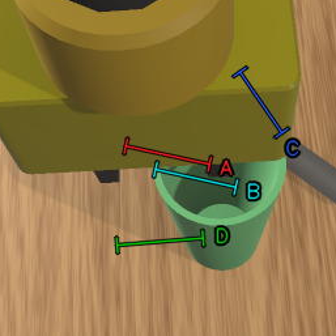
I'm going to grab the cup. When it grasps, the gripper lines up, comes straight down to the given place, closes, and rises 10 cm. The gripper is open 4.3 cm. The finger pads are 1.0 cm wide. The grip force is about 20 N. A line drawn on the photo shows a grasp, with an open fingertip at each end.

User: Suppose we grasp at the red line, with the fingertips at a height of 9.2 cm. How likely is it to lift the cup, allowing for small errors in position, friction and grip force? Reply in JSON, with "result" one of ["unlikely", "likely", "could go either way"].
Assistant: {"result": "likely"}
